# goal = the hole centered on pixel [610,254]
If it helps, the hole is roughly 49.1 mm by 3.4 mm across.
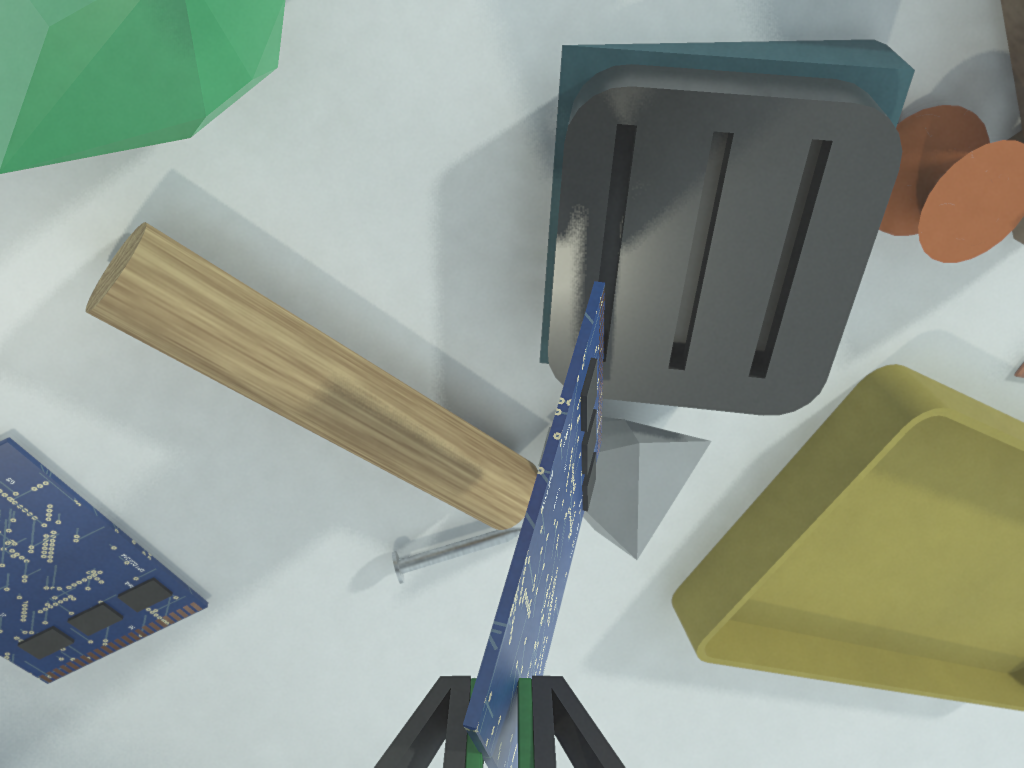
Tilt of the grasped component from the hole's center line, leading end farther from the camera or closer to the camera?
closer
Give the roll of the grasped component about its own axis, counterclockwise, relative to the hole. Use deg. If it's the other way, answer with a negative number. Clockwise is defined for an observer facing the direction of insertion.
3
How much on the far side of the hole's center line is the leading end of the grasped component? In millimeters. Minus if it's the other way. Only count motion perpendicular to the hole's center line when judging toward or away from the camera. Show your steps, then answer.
Leading end at (598, 372), hole at (610, 254)
Gap along the axis ≈ 20.5 mm
Pushed straight in, it lands at (602, 313)
Its miss has a component of 59.0 px farther from the camera
Scale that way ≈ 4.57 px/mm
Offset = 59.0 / 4.57 = 12.9 mm
=> 12.9
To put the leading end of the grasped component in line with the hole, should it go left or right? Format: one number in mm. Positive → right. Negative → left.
0.9
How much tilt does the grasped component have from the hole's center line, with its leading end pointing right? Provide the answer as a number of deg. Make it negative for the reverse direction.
9
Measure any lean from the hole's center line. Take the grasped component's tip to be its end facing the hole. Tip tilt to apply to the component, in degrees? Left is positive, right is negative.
+9°
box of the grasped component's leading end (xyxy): [593, 282, 605, 441]
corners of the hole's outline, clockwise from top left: (617, 123), (637, 125), (605, 362), (589, 360)
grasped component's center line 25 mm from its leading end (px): (565, 494)
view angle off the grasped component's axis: 55 degrees
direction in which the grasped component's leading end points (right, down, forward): [0.27, -0.80, 0.54]
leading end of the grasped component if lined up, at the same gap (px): (607, 309)
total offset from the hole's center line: 13.0 mm
